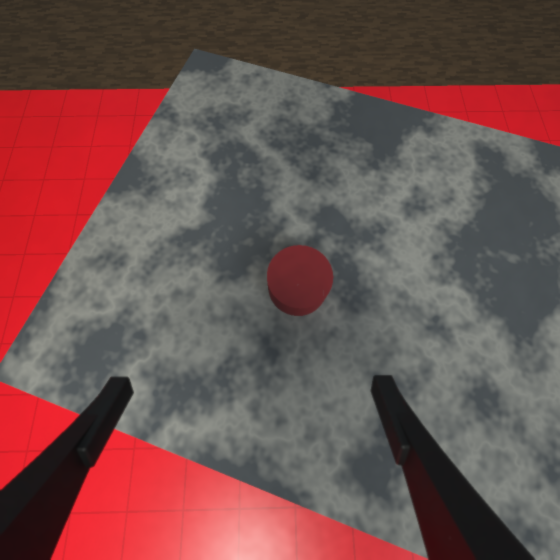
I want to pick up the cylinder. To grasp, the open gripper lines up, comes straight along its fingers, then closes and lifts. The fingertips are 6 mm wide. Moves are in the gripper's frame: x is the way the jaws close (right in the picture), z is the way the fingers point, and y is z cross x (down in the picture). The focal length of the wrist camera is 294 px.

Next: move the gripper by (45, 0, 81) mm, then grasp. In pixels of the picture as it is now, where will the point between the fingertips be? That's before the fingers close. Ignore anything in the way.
(334, 283)

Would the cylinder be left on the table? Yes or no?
No
